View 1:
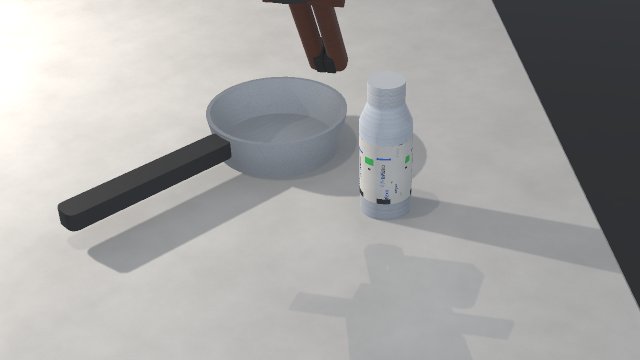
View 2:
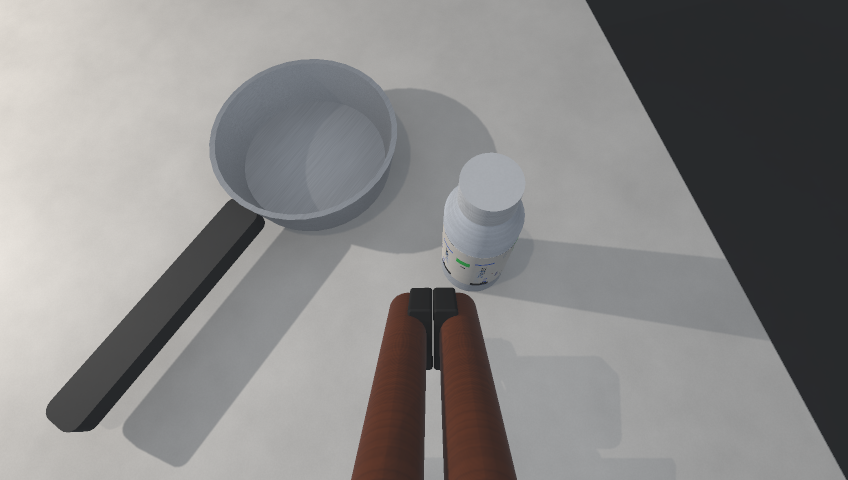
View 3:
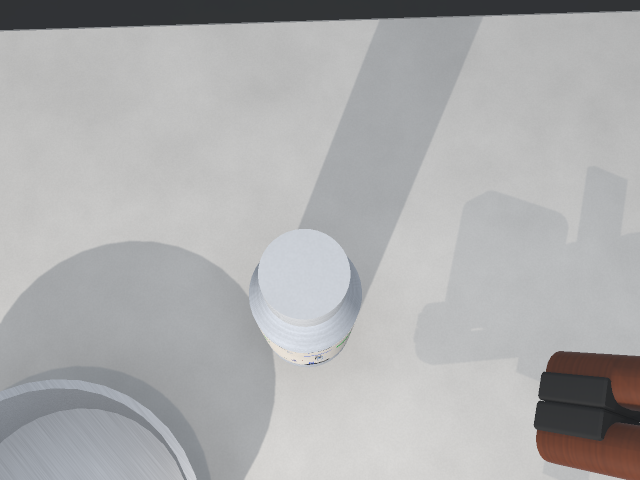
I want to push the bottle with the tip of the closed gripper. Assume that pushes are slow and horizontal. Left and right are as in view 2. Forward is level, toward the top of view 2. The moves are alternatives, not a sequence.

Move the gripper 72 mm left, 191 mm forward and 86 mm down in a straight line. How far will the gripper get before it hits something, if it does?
All the way

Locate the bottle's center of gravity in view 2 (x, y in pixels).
(479, 233)

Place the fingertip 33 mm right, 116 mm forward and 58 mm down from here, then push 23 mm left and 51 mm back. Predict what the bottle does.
It starts to tip over.

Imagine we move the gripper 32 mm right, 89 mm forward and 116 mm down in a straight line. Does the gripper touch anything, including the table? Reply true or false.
true

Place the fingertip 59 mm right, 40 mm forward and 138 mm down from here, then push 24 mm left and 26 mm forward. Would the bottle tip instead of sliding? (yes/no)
no

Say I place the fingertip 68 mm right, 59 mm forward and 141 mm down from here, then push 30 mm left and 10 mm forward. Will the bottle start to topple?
No

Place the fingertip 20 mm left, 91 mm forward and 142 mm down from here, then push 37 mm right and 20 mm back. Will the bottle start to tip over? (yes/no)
no

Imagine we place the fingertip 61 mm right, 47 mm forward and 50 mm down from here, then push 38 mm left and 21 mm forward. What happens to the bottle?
It starts to tip over.

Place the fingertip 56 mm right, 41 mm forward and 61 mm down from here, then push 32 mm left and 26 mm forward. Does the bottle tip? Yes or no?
Yes
